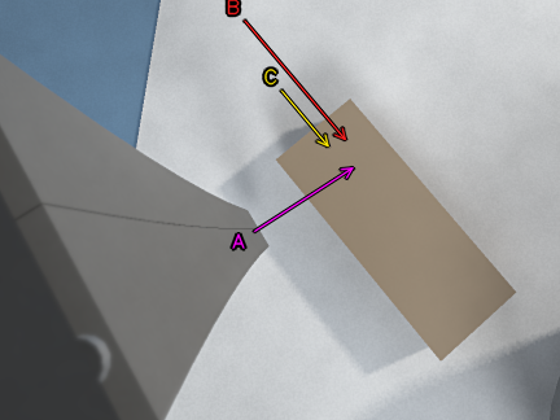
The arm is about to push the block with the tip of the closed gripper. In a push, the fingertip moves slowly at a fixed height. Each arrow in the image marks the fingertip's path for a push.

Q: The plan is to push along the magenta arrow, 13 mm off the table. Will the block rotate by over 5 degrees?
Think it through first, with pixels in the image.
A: The push goes from (254, 231) to (352, 168).
In the image, it goes mostly right.
The center of mass is at (393, 224).
The push's line passes above the center of mass.
Pushing right, above the center of mass, turns it clockwise.
Answer: Yes
